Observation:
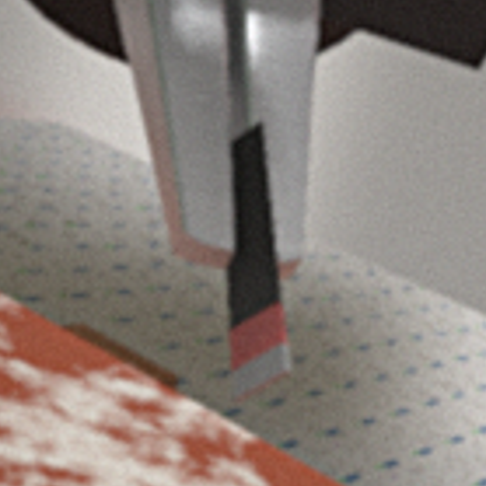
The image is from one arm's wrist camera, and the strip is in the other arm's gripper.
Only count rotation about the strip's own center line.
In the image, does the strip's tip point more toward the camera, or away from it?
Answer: toward
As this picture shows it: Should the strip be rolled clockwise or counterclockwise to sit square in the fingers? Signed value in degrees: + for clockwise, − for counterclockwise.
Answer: -27
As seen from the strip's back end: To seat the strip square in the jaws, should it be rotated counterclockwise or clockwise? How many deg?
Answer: clockwise, 27°
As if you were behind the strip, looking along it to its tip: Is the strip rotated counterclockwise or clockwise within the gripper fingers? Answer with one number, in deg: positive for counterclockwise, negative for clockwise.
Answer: 27
